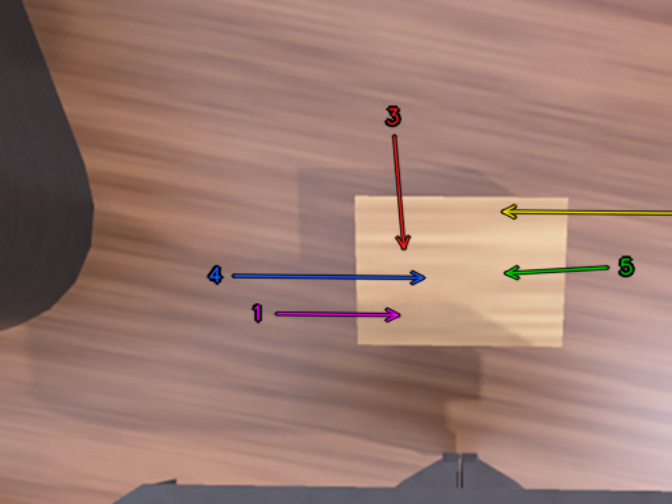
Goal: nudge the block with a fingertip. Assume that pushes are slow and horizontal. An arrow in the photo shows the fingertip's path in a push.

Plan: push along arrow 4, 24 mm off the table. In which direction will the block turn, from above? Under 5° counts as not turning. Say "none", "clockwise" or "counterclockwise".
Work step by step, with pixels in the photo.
The push goes from (233, 275) to (423, 277).
In the photo, it goes mostly right.
The center of mass is at (460, 273).
The push's line passes through the center of mass.
Pushing right, through the center of mass, slides it with almost no turn.
Answer: none
